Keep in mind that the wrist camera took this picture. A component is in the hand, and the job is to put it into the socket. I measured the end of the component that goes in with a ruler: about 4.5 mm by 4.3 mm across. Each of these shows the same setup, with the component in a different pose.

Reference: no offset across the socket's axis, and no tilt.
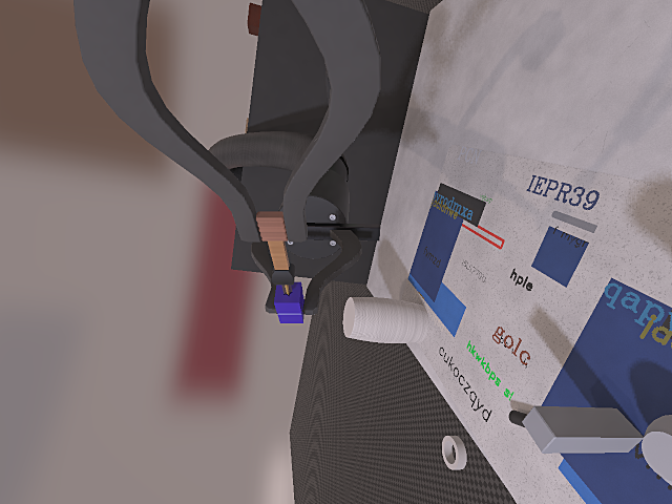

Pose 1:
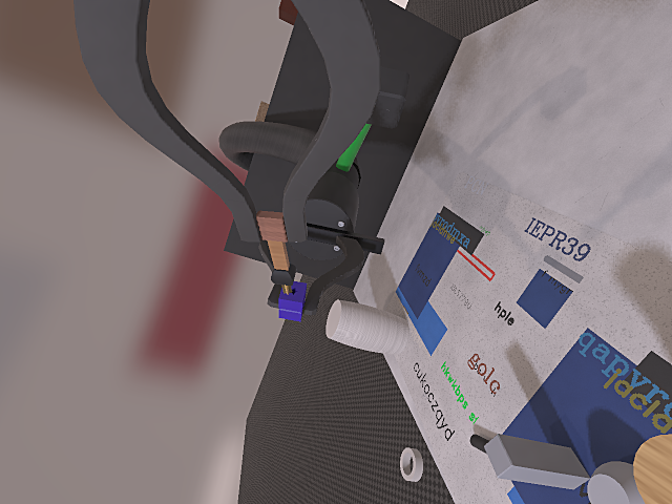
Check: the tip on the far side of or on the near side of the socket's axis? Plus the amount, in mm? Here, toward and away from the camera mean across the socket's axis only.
6 mm to the near side

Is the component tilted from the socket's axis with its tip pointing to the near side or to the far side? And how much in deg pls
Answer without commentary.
1° to the near side

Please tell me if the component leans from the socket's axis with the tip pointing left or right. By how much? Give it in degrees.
8° right

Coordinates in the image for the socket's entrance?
(293, 290)

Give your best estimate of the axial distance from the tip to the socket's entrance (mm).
8

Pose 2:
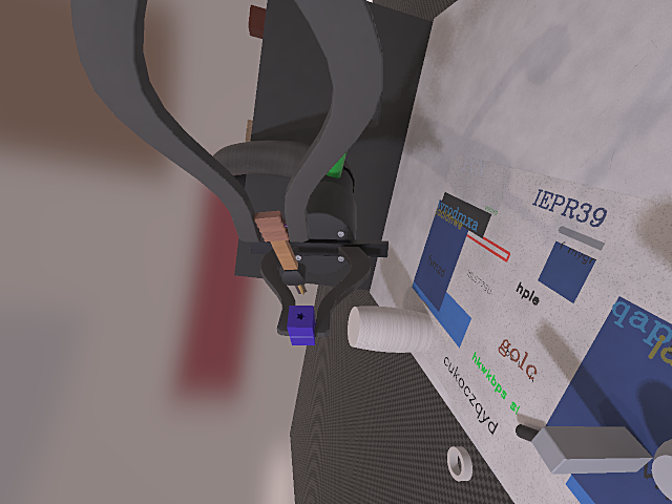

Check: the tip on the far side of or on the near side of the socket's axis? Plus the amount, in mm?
8 mm to the far side

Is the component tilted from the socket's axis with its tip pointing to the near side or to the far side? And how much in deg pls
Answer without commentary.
3° to the near side

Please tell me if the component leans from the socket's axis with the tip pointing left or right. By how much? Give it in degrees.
9° right

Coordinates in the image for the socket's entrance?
(300, 316)

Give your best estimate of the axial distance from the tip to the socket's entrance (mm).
10

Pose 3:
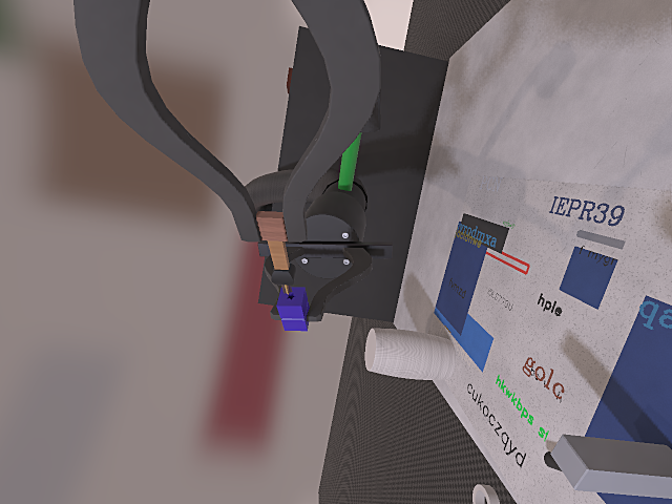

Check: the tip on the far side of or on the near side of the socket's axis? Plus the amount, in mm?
0 mm

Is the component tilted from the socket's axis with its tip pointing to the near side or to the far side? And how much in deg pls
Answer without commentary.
9° to the far side

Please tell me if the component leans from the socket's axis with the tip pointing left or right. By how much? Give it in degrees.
1° left

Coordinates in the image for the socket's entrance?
(291, 296)

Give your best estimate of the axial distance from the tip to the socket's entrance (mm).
4

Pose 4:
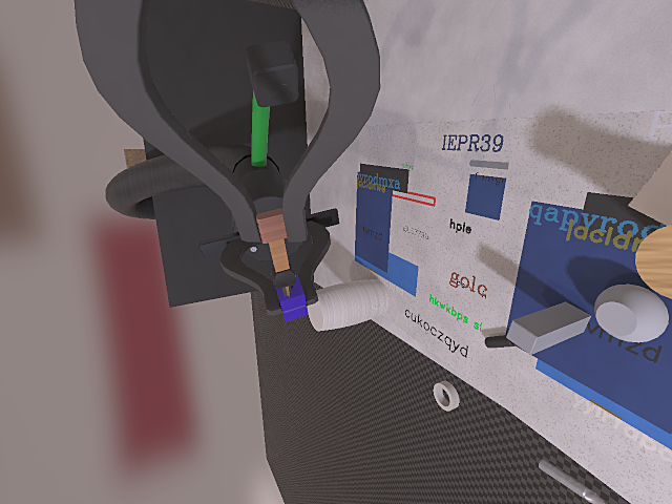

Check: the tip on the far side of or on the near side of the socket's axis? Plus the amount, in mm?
3 mm to the near side

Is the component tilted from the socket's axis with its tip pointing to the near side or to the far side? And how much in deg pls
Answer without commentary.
2° to the near side

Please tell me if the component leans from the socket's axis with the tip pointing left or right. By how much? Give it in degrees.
0°

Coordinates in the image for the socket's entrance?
(289, 287)

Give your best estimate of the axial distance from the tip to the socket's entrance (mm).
0
